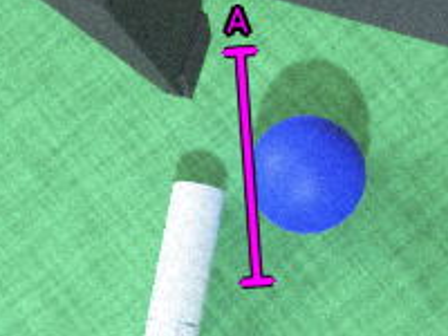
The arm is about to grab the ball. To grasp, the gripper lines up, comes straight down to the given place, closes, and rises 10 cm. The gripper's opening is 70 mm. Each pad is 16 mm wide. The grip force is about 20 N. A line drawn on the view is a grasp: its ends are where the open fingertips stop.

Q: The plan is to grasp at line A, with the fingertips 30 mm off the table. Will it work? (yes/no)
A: no
